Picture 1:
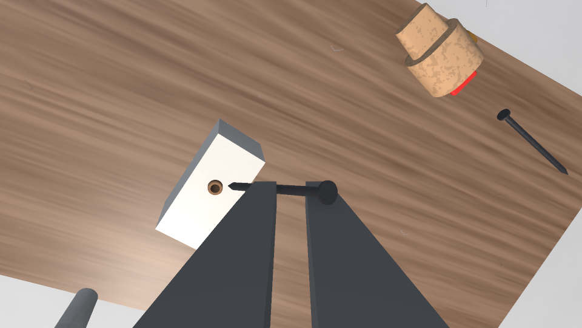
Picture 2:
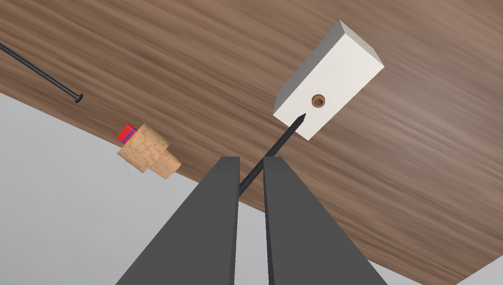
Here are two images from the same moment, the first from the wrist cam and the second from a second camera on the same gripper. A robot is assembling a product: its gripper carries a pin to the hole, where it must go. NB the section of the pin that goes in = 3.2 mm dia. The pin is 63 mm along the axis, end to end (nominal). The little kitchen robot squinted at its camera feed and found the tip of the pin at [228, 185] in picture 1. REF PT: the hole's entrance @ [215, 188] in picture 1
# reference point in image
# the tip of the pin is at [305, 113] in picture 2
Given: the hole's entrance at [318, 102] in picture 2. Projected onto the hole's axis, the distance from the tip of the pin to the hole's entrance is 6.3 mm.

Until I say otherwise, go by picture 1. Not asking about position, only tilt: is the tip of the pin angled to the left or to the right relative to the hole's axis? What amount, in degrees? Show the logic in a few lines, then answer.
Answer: Tip at [228, 185]
50 mm back along its center line: [301, 190]
If it were straight, that would be at [228, 248]
The difference has a component of 71.8 px to the right
At about 3.23 px/mm, that's 71.8 / 3.23 = 22.2 mm
Its back end leans asin(22.2 / 50) = 26° that way, so its tip points to the left
So: Left, 26°
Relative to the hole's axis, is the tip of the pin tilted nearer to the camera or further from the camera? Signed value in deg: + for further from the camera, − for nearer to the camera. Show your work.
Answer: Tip at [228, 185]
50 mm back along its center line: [301, 190]
If it were straight, that would be at [228, 248]
The difference has a component of 46.9 px nearer to the camera
At about 2.94 px/mm, that's 46.9 / 2.94 = 16.0 mm
Its back end leans asin(16.0 / 50) = 19° that way, so its tip points further from the camera
So: 19
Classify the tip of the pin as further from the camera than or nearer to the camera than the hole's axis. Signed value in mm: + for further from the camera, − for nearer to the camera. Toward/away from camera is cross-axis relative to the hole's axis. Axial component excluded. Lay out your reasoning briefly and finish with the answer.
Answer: Picture 1: tip at [228, 185], hole at [215, 188]
Picture 2: tip at [305, 113], hole at [318, 102]
Let g be the gap along the axis, d the offset away from picture 1's camera, and s the offset to the right in picture 1
s ≈ 5.5 mm
In picture 1 it looks -1.5 mm out along the axis: 0.38 g + 0.92 d - 0.04 s = -1.5
In picture 2 it looks 4.9 mm out along the axis: 0.42 g - 0.88 d - 0.23 s = 4.9
Solving: g = 6.3 mm, d = -4.0 mm
So: -4.0
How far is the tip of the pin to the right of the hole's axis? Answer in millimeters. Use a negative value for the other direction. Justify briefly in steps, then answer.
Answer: Tip at [228, 185], hole at [215, 188]
Gap along the axis ≈ 6.3 mm
Pushed straight in, it lands at [228, 180]
Its miss has a component of 12.9 px to the right
Scale that way ≈ 2.33 px/mm
Offset = 12.9 / 2.33 = 5.5 mm
So: 5.5
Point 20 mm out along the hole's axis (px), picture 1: [213, 208]
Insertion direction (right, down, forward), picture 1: [-0.15, -0.32, 0.93]
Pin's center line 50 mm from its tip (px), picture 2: [243, 186]
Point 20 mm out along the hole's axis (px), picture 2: [319, 121]
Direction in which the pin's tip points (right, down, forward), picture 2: [0.59, -0.64, 0.49]
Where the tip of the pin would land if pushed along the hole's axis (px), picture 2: [305, 107]
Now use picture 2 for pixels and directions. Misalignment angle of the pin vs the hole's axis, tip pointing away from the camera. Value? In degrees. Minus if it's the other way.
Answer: -15
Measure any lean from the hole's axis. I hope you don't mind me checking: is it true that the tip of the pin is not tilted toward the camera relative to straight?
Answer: No
